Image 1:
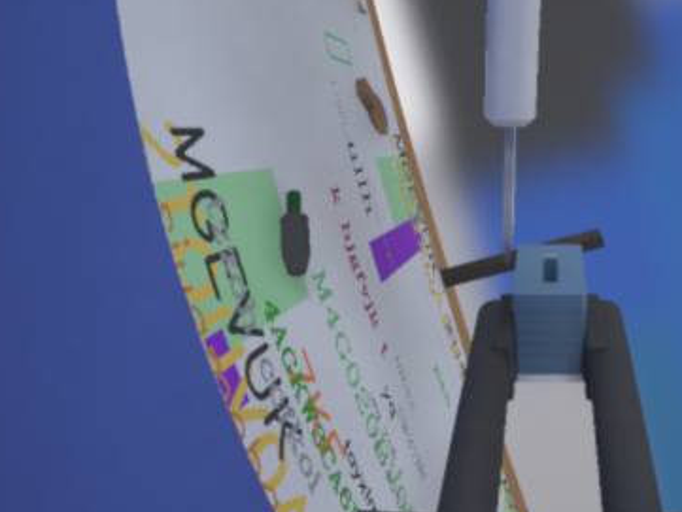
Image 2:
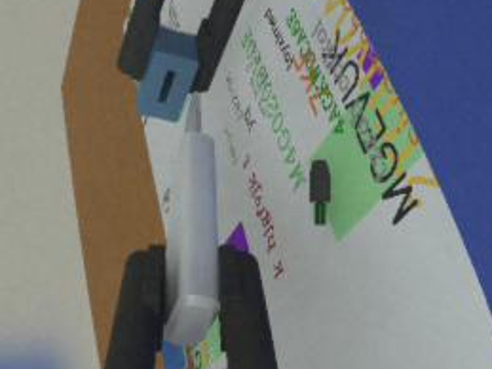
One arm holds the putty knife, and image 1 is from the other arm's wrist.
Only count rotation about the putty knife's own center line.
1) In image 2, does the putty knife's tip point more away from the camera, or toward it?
away
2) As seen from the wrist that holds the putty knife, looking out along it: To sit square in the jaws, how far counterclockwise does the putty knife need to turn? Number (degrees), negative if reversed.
17
